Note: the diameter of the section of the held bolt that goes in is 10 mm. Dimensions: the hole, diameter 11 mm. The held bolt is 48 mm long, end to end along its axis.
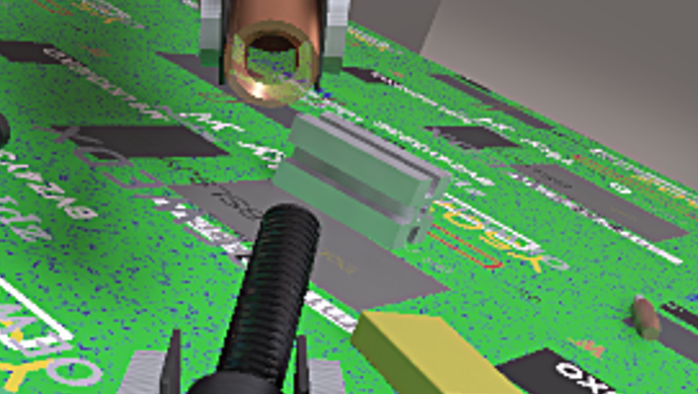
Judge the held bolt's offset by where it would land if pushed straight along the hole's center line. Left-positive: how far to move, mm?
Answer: 4.6 mm

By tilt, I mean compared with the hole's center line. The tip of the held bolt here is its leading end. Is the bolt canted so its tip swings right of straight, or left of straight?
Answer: Right

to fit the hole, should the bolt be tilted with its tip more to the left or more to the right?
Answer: left

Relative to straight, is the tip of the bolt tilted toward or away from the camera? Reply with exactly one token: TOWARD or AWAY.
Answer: TOWARD
